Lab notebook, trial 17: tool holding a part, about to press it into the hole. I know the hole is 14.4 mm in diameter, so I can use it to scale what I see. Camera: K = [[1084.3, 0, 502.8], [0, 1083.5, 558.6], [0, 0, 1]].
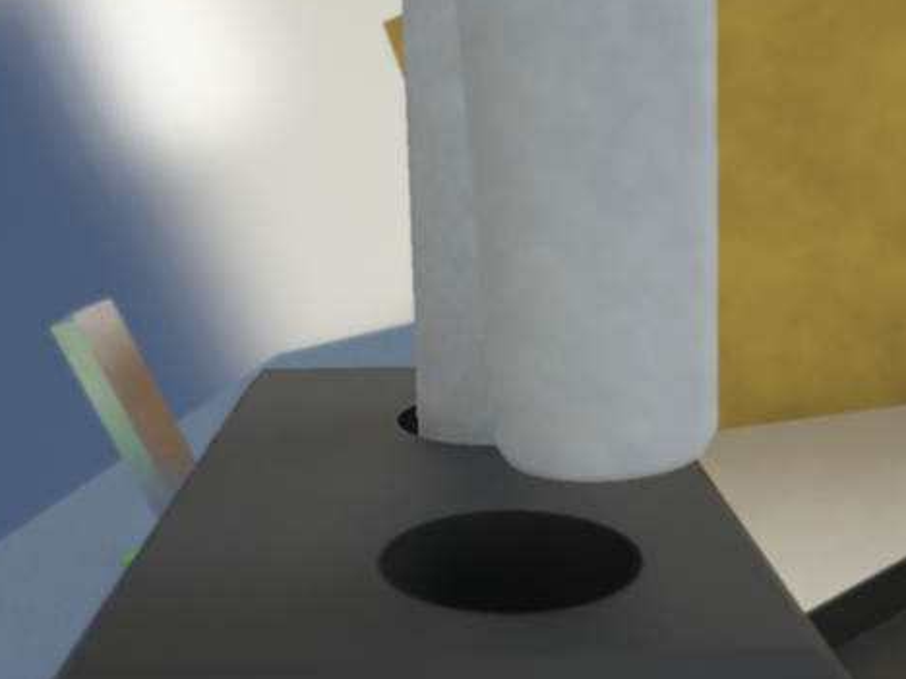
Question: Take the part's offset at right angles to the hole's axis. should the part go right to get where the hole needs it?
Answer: no
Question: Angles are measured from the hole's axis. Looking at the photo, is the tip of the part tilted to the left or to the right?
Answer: To the right.
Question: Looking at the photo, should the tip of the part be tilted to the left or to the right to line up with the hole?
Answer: To the left.
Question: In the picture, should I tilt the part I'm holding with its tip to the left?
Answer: Yes
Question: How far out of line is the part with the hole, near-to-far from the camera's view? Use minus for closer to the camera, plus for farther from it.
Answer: -1 mm
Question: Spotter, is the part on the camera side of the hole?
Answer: Yes
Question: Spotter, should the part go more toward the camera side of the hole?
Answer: No
